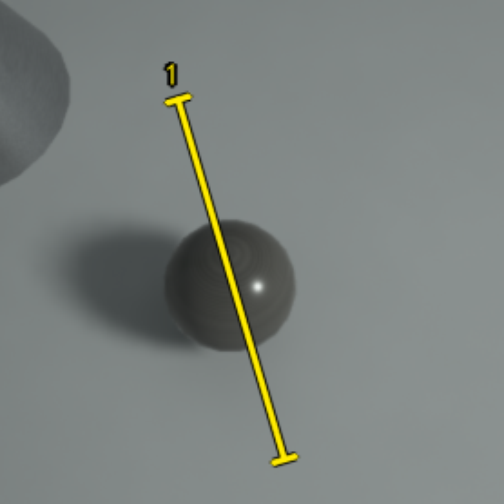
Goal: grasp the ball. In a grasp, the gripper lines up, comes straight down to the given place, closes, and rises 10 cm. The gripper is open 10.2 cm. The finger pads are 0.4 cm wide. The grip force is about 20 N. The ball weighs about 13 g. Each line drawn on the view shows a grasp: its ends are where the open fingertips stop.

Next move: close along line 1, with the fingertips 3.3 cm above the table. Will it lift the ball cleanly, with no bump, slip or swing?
No.
